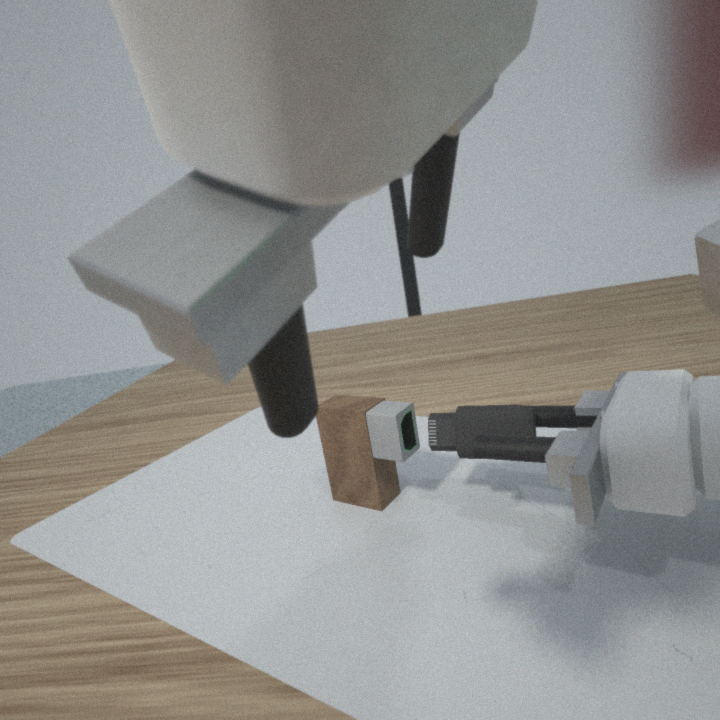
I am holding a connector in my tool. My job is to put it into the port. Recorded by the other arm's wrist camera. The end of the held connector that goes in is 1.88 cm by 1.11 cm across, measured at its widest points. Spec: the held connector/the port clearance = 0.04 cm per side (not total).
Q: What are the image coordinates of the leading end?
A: (431, 431)
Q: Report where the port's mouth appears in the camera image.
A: (408, 432)
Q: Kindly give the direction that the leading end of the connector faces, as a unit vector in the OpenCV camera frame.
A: [-0.92, 0.06, 0.40]
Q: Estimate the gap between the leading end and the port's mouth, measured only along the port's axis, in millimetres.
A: 12 mm
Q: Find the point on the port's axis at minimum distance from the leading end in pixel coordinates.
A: (428, 434)
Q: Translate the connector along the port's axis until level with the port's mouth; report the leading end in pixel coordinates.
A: (411, 429)
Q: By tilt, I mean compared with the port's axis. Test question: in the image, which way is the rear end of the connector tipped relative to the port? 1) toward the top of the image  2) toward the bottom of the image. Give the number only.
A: 1
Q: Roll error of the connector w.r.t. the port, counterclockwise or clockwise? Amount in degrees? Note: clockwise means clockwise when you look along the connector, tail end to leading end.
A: Clockwise, 22 degrees
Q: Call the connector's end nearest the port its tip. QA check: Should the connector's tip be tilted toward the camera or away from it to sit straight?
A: The tip should be tilted 12° away from the camera.
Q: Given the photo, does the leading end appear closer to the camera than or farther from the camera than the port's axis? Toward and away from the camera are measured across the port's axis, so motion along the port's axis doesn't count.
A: Farther
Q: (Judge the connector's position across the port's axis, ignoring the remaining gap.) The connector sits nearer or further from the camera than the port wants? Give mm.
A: Further, 3 mm.
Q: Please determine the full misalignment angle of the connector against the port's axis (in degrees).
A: 13 degrees
